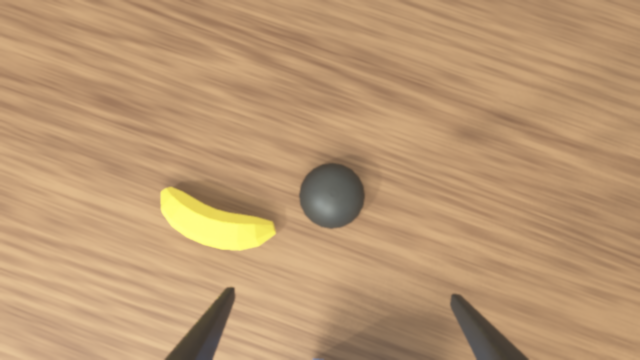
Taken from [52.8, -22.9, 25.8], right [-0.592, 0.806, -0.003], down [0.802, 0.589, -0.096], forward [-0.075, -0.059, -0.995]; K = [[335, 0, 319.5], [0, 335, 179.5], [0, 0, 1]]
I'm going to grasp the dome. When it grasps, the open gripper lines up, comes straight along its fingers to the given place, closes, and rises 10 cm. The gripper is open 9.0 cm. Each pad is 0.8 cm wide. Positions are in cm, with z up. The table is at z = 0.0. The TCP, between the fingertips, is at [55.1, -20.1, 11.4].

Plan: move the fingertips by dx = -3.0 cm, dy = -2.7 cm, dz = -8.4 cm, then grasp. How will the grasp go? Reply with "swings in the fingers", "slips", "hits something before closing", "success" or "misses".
misses

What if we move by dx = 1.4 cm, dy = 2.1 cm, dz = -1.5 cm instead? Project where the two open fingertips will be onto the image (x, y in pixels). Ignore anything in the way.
[261, 337] and [458, 343]

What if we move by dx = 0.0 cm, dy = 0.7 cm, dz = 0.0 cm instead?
[248, 303] and [464, 310]
